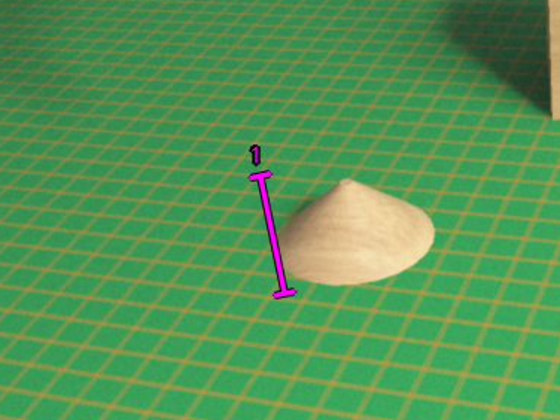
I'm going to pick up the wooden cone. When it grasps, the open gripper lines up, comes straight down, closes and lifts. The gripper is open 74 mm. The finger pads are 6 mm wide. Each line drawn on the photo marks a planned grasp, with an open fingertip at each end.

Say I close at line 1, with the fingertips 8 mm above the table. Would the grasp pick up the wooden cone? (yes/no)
no
